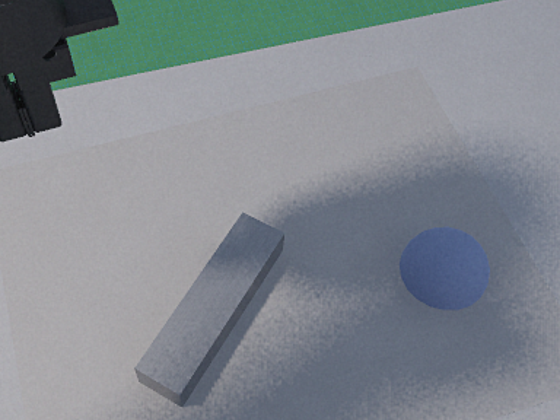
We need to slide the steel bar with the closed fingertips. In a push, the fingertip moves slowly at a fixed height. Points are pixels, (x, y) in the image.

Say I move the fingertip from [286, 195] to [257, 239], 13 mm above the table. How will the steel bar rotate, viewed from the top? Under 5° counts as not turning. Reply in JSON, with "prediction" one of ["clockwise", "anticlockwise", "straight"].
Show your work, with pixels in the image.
In the image, it goes mostly down.
The center of mass is at [213, 305].
The push's line passes through the center of mass.
Pushing down, through the center of mass, slides it with almost no turn.
Answer: {"prediction": "straight"}
